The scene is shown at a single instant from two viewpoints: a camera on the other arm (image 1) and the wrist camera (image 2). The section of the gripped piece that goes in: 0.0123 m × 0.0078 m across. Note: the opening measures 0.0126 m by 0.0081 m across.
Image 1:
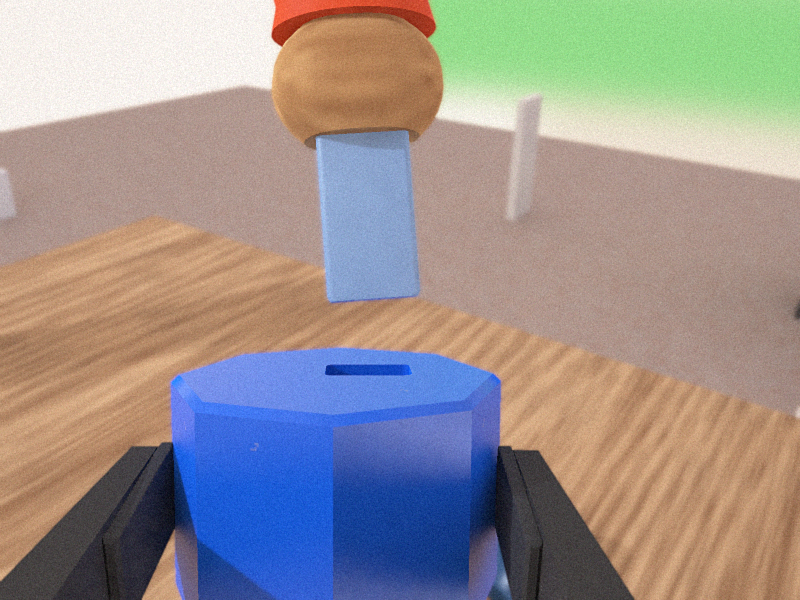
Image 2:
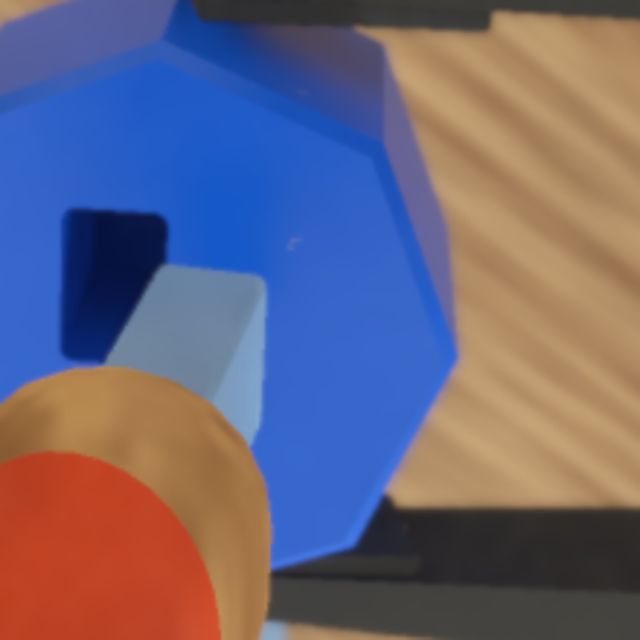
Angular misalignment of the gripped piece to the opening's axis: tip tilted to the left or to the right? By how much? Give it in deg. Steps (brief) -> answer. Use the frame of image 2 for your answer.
Tip at (211, 344)
30 mm back along its center line: (101, 566)
If it were straight, that would be at (172, 540)
The difference has a component of 60.9 px to the left
At about 17.11 px/mm, that's 60.9 / 17.11 = 3.6 mm
Its tail end leans asin(3.6 / 30) = 7° that way, so its tip points to the right
Answer: 7° right

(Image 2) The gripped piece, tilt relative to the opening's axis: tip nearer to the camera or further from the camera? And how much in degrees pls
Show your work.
Tip at (211, 344)
30 mm back along its center line: (101, 566)
If it were straight, that would be at (172, 540)
The difference has a component of 46.0 px further from the camera
At about 15.09 px/mm, that's 46.0 / 15.09 = 3.0 mm
Its tail end leans asin(3.0 / 30) = 6° that way, so its tip points nearer to the camera
Answer: 6° nearer

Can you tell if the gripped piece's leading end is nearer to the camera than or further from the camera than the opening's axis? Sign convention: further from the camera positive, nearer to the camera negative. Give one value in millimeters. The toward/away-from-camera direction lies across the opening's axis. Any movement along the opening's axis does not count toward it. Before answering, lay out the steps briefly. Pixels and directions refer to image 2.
Image 2: tip at (211, 344), opening at (113, 288)
Image 1: tip at (373, 299), opening at (368, 369)
Let g be the gap along the axis, d the offset away from image 2's camera, and s the offset to the right in image 2
s ≈ 8.0 mm
In image 2 it looks 1.6 mm out along the axis: 0.37 g + 0.93 d - 0.06 s = 1.6
In image 1 it looks 9.5 mm out along the axis: 0.98 g + 0.04 d - 0.2 s = 9.5
Solving: g = 11.4 mm, d = -2.3 mm
Answer: -2.3
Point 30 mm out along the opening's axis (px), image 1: (368, 164)
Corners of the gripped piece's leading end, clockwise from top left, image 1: (329, 301), (419, 295), (414, 297), (331, 303)
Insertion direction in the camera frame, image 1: [-0.01, 0.99, 0.11]
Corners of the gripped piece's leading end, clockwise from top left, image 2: (161, 264), (266, 276), (259, 423), (158, 409)
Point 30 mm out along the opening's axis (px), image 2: (57, 456)
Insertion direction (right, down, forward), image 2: [0.12, -0.37, 0.92]
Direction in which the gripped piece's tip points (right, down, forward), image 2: [0.25, -0.43, 0.87]
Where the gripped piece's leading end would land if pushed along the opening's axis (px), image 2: (222, 287)
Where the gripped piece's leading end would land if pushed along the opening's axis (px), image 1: (373, 381)

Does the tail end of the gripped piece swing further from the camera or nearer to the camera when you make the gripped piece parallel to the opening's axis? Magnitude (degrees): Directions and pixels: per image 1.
8° nearer

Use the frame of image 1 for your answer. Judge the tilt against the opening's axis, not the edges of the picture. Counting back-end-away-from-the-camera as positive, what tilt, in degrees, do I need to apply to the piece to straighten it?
-8 degrees

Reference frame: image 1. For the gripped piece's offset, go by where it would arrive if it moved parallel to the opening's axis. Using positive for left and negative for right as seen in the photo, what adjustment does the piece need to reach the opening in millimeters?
+0.8 mm
